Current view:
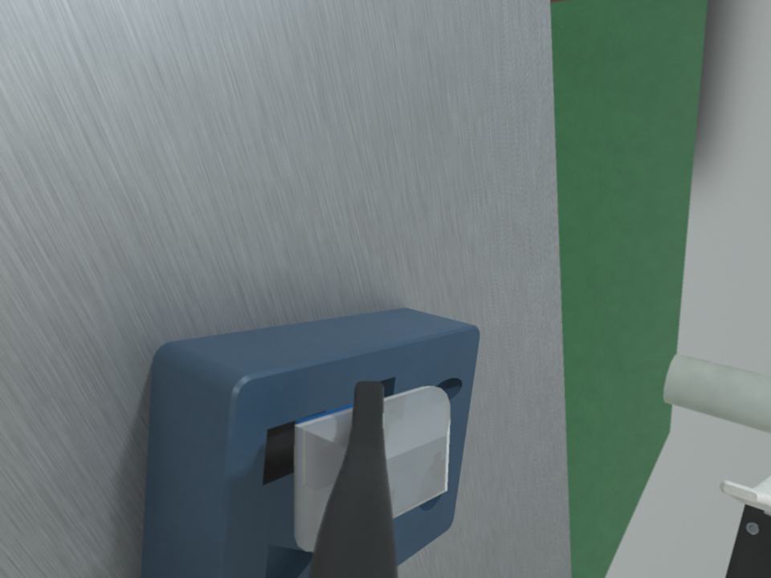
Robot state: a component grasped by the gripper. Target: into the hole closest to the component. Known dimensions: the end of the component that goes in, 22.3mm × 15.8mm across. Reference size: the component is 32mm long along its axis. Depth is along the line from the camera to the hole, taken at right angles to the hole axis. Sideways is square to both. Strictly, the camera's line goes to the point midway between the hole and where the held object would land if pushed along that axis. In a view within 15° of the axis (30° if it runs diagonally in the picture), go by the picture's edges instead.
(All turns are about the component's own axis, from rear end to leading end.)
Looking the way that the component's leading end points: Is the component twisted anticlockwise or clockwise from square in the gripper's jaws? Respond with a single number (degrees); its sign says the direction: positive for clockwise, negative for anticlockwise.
+11
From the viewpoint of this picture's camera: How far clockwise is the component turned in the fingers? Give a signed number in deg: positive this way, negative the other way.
+11
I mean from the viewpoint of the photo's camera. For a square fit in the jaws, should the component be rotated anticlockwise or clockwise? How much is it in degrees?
anticlockwise, 11°
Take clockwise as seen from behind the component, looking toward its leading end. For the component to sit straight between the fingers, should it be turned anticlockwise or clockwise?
anticlockwise
